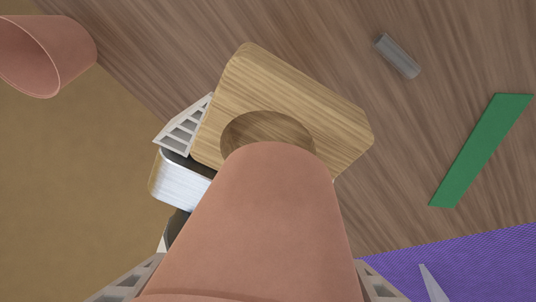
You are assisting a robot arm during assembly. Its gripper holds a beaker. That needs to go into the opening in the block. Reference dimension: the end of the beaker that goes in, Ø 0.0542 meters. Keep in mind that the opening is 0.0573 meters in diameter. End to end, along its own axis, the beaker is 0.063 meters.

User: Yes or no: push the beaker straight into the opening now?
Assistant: No. Tilt the beaker's rear end 4 degrees closer to the camera, pivoting on its leading end. Move the beaker 0.0074 m left and 0.0043 m farther from the camera. Then slide it straight in.
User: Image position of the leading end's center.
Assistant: (275, 182)
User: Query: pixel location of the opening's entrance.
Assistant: (266, 152)
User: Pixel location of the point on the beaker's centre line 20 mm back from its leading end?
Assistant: (269, 218)
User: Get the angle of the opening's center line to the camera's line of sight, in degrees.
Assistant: 40
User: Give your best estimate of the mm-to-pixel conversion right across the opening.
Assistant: 1.7
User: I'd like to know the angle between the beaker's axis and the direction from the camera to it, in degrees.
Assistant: 51
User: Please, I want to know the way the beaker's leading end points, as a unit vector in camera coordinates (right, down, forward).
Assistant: [0.15, -0.67, 0.73]
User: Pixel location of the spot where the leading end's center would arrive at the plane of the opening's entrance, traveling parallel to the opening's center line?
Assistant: (280, 149)
